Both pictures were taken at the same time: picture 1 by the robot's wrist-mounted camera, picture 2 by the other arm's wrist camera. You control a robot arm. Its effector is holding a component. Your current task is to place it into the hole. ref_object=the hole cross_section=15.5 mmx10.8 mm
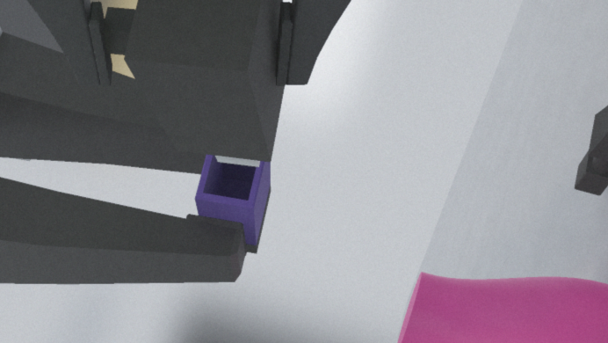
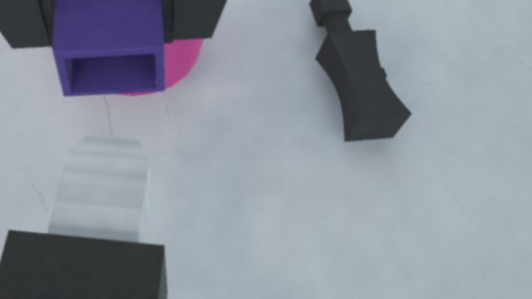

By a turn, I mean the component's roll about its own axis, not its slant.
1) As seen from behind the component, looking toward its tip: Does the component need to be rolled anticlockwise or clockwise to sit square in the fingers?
anticlockwise
